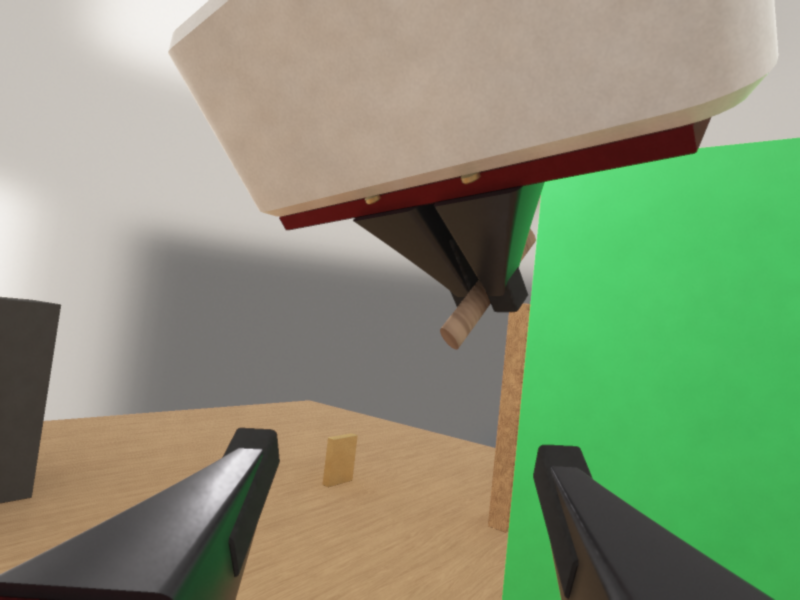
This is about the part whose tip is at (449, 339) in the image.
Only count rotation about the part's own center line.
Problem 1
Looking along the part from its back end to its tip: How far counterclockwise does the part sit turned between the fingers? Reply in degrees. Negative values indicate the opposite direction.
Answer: -16
